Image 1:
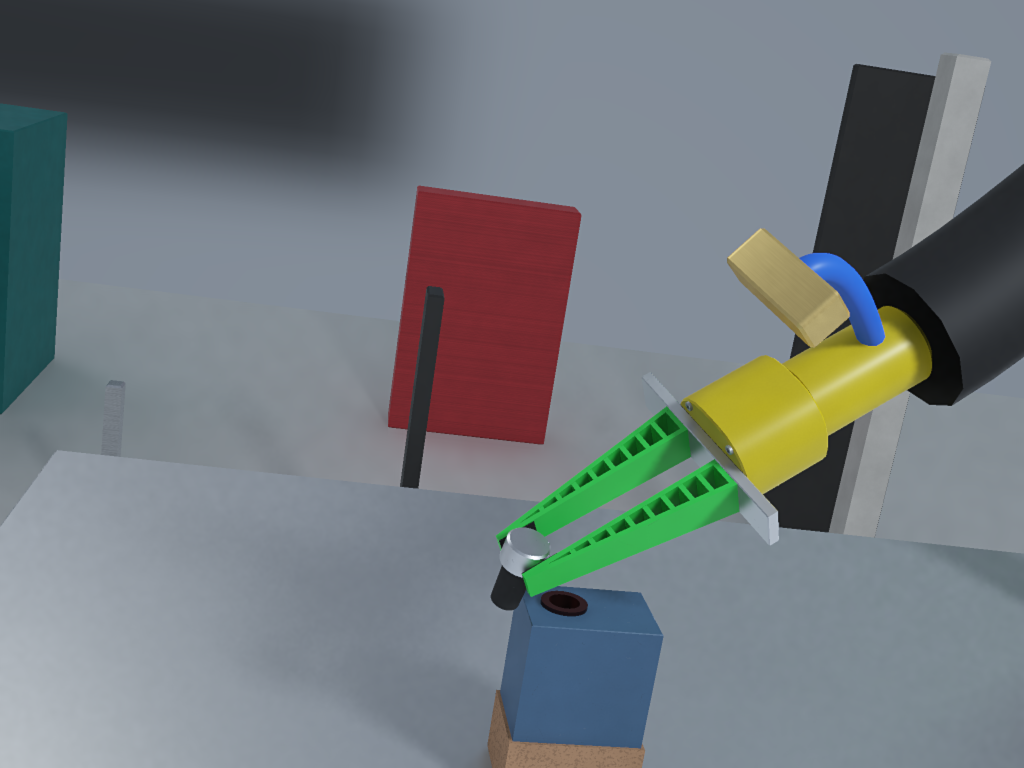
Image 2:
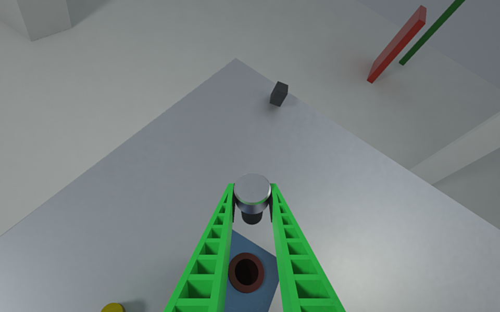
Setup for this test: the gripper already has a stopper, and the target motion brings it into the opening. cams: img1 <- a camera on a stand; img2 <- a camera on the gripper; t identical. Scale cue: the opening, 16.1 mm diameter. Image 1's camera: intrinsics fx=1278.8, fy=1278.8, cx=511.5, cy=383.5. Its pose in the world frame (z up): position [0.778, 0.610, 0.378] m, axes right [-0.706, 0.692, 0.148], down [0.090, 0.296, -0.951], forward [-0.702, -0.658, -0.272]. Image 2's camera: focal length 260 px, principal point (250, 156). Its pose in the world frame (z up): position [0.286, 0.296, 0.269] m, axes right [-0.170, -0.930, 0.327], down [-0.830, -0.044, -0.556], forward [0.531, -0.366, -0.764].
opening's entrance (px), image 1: (564, 601)
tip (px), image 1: (504, 599)
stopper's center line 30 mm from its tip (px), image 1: (523, 555)
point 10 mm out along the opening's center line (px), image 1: (567, 583)
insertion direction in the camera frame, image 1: [-0.15, 0.95, 0.27]
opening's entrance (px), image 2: (246, 271)
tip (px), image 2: (251, 214)
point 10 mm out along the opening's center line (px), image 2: (252, 268)
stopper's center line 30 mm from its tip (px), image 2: (252, 194)
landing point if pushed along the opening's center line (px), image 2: (249, 217)
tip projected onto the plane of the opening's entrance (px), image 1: (503, 609)
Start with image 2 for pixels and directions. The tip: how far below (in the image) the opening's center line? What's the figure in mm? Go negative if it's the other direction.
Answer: -36.6
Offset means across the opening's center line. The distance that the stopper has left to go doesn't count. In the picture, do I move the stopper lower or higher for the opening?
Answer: Move it lower in the picture.
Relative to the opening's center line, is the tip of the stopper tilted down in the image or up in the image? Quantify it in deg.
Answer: down, 1 degree
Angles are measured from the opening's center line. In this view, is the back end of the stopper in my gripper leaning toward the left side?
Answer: Yes
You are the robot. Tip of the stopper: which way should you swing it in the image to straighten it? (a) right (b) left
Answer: b
